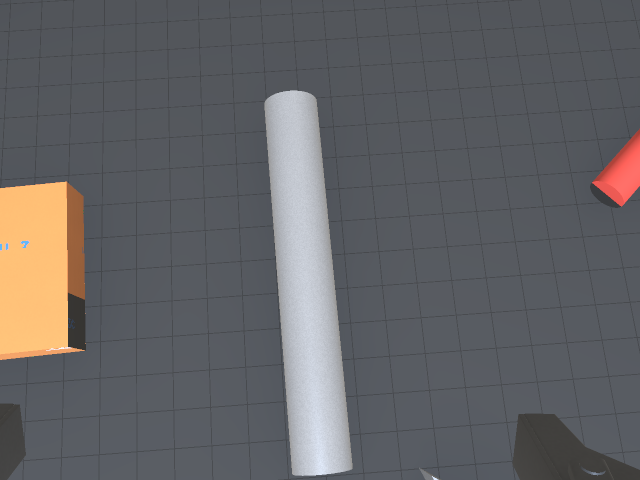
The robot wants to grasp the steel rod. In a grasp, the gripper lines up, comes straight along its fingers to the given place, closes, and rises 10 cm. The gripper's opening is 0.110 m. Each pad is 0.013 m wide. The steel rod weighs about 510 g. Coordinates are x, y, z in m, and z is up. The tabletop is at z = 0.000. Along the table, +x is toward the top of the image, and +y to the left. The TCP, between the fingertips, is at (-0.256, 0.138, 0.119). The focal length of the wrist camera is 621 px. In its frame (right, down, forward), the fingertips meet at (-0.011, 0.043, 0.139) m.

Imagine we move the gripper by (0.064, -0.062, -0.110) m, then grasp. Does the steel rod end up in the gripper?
No

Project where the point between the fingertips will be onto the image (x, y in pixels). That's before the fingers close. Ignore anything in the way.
(438, 260)

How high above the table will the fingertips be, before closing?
0.008 m

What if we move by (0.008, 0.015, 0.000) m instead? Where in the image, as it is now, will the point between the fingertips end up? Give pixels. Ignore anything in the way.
(205, 396)

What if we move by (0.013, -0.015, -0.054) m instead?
(332, 382)

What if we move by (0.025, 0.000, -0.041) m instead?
(281, 337)

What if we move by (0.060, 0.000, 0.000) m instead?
(274, 181)

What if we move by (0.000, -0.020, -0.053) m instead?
(346, 424)

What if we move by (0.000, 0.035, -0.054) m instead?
(167, 424)

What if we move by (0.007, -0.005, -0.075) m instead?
(300, 401)
